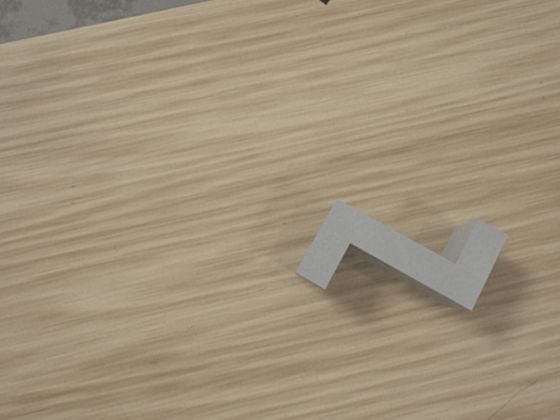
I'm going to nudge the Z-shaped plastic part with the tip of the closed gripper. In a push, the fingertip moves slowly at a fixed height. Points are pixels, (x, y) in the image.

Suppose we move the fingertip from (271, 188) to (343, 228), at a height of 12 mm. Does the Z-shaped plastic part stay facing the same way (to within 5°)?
Yes
